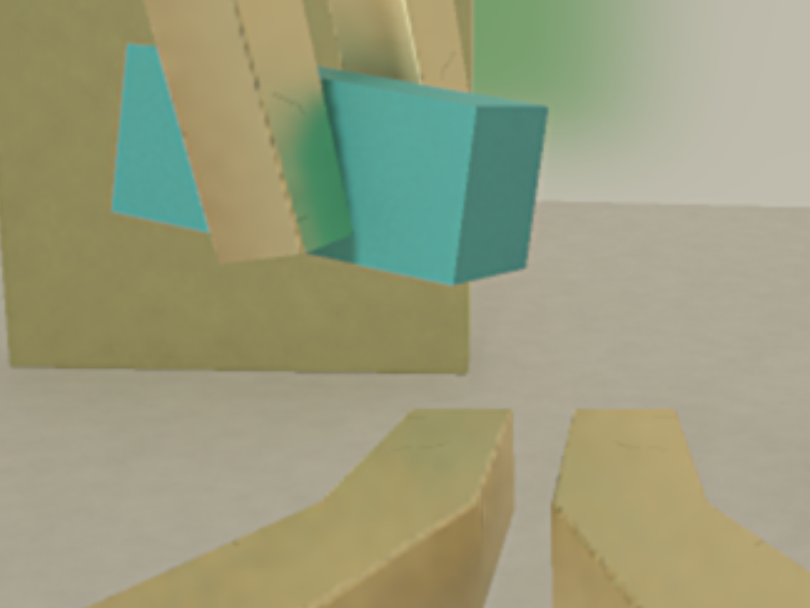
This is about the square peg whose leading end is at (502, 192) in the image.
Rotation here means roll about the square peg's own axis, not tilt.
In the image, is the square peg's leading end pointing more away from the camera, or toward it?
Toward
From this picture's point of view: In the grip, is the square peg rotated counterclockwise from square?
No
